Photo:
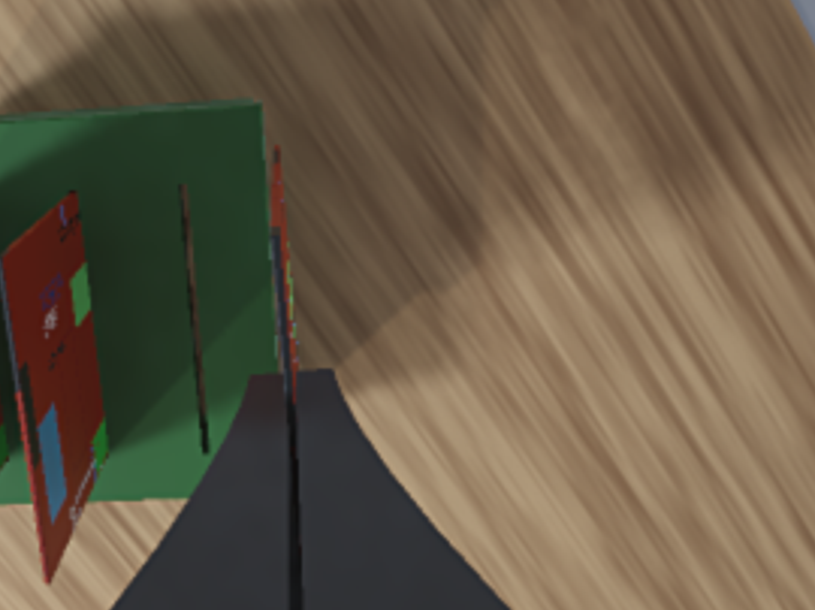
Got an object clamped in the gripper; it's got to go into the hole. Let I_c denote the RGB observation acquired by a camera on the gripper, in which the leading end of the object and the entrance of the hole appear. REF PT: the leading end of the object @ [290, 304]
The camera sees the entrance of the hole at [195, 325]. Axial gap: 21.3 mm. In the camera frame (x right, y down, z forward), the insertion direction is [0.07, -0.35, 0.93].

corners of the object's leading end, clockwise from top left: [274, 154], [280, 153], [305, 443], [300, 443]
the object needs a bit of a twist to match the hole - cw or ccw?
cw
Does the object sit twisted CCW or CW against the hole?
It sits twisted 2° CCW.
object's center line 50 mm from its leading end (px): [294, 394]
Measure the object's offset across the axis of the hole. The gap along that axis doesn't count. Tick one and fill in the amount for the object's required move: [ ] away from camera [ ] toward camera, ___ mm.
Away from camera, 14.5 mm
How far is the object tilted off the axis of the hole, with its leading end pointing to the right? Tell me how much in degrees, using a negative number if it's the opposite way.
-1
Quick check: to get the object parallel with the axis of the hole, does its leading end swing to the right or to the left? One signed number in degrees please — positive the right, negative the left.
+1
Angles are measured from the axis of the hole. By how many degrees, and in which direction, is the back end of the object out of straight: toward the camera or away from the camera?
3°, toward the camera
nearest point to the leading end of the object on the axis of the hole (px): [182, 360]
